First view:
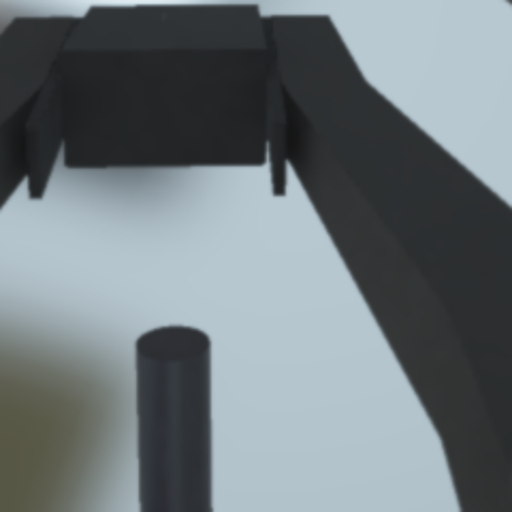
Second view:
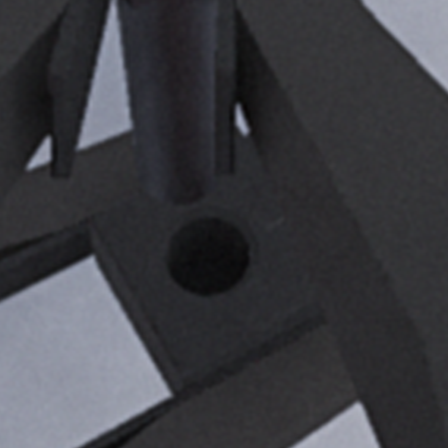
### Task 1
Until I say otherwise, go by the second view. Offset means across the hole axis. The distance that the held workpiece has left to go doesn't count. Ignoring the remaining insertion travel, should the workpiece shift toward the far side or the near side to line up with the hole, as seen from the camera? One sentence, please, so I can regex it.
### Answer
It should shift toward the far side.
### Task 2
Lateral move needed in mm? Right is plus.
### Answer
2.8 mm
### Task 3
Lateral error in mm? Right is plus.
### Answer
-2.8 mm
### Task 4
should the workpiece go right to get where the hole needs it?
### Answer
yes
